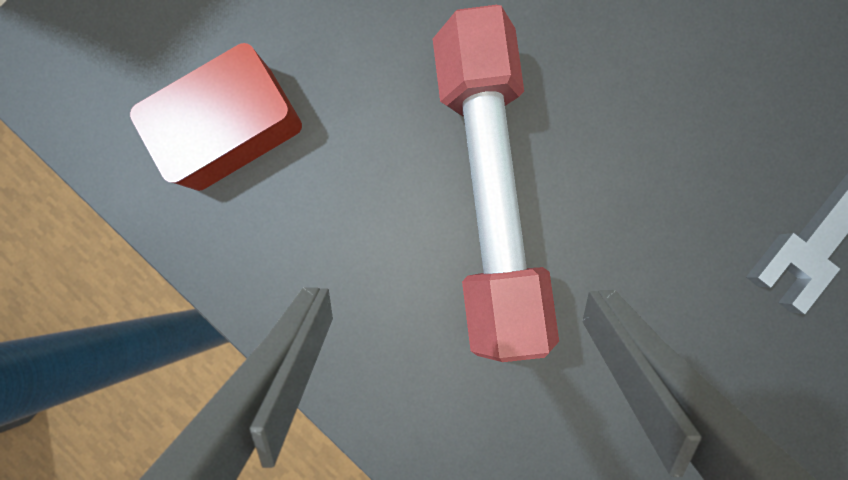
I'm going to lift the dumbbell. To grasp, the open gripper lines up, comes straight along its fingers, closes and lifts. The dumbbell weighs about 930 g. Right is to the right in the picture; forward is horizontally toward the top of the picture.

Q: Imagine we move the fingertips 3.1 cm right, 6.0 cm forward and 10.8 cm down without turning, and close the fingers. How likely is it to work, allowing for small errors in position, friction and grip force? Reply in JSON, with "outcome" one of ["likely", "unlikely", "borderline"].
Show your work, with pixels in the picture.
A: Open fingertips: (435, 183) and (559, 183)
Their height above the table: 1.8 cm
Way in: clear.
The fingers overlap it by 2.0 cm from their tips.
Width at the pads: 2.5 cm
Once gripped, the pads press on it about 5° from head-on.
Weight: about 930 g
Center of mass: (493, 184)
The pads can hold that.
Answer: {"outcome": "likely"}

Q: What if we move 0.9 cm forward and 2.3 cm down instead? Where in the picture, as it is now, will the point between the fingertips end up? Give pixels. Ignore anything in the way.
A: (452, 271)

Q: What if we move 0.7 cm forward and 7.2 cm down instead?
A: (447, 274)

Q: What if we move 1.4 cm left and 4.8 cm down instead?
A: (415, 293)
